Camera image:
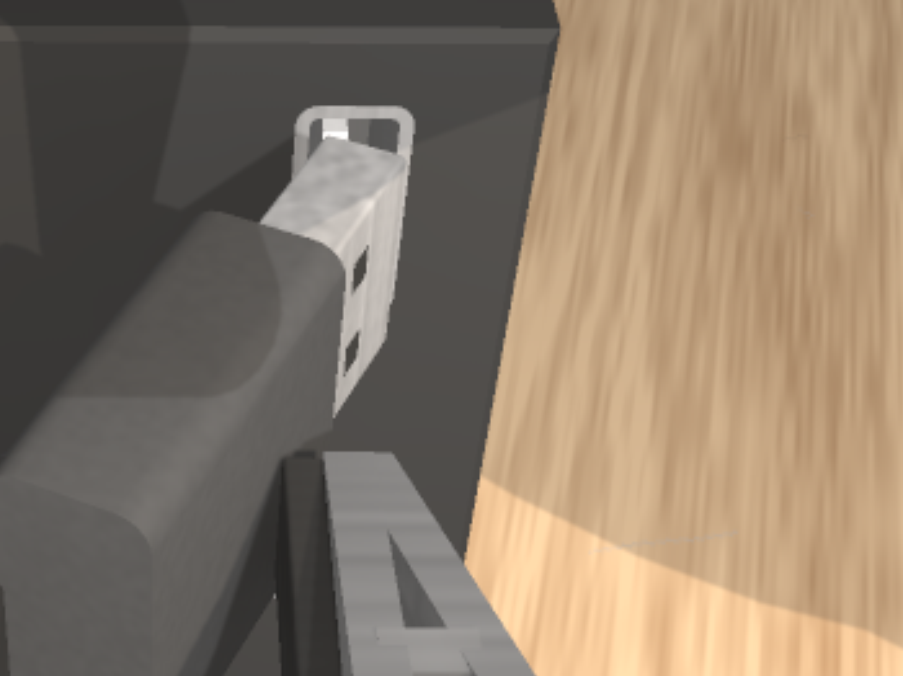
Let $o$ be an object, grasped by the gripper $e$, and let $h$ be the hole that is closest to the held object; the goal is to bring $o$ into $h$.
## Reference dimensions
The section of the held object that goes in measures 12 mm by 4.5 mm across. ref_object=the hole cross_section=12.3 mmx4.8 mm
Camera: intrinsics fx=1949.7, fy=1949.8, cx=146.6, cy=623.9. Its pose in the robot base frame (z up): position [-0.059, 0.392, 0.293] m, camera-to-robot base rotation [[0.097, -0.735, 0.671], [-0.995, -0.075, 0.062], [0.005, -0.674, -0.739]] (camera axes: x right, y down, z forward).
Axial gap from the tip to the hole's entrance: 5 mm
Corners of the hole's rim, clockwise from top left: (310, 118), (400, 118), (379, 302), (296, 302)

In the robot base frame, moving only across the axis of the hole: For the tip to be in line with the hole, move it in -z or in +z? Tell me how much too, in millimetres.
2 mm -z

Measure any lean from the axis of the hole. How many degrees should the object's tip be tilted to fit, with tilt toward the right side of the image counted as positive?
-26°
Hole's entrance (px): (346, 214)

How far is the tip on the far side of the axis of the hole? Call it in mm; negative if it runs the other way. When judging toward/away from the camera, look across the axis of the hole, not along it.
-2

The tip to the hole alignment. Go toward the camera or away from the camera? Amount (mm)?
2 mm away

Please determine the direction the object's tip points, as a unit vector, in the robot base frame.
[0.93, -0.36, 0.00]

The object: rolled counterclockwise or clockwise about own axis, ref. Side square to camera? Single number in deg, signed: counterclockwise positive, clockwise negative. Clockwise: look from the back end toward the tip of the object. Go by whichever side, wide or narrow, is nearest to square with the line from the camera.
24
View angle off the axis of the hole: 36°
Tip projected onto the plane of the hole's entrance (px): (351, 185)
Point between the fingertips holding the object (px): (147, 510)

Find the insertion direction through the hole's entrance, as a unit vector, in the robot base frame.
[1.00, 0.10, 0.00]
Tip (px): (357, 239)
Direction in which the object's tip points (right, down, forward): [0.45, -0.66, 0.60]

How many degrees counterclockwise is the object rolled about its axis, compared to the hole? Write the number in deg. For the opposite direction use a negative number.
0

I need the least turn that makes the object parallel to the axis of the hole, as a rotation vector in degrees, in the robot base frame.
[0, 0, 27]
